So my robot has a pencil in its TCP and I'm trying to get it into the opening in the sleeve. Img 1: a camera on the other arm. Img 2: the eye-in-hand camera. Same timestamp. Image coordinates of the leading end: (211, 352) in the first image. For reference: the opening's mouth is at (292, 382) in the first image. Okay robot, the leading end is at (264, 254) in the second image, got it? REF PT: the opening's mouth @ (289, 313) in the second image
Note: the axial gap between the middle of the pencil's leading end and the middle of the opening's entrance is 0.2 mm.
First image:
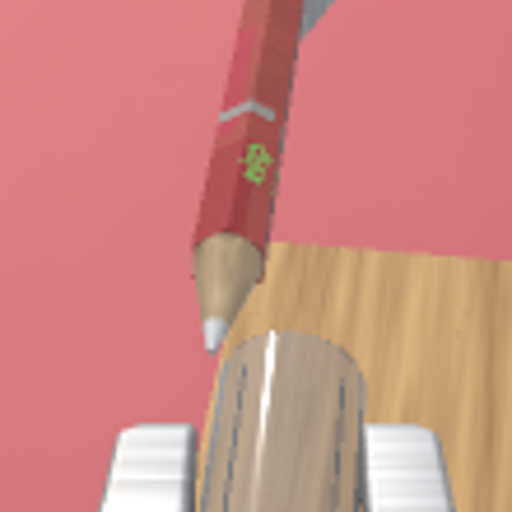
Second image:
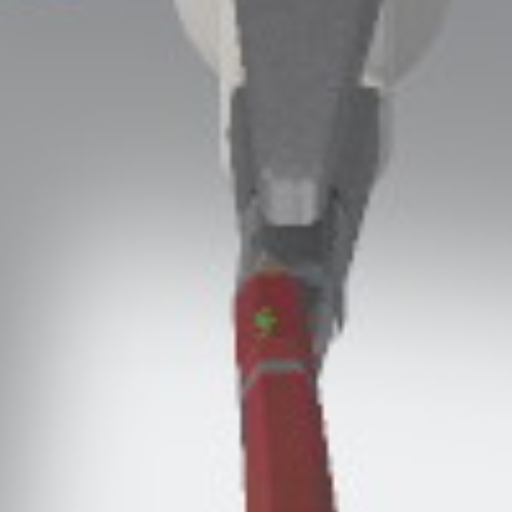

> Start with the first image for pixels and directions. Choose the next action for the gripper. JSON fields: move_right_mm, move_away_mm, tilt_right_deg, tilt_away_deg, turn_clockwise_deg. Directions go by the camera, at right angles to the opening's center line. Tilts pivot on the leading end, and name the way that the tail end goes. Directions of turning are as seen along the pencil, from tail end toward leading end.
{"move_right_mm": 7.1, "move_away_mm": 2.0, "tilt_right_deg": -1, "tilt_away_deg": -5, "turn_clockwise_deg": 0}
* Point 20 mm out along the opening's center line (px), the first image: (309, 223)
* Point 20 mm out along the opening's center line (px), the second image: (283, 401)
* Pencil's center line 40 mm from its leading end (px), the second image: (284, 440)
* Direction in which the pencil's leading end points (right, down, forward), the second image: [-0.11, -0.23, 0.97]
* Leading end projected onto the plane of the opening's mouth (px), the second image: (264, 253)
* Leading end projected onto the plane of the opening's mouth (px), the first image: (211, 353)
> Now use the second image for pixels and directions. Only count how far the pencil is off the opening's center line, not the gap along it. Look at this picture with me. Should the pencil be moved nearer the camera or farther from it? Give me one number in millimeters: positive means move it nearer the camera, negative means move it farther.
-6.7 mm
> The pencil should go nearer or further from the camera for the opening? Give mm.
Further, 6.7 mm.
